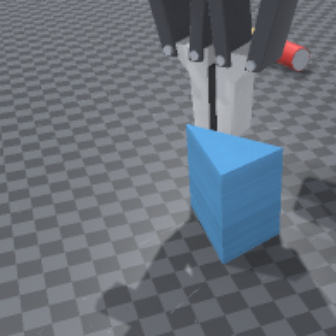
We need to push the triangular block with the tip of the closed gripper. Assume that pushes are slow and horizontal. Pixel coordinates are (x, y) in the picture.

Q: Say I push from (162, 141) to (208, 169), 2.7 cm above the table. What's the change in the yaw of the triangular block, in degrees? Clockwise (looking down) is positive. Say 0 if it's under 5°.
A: 0
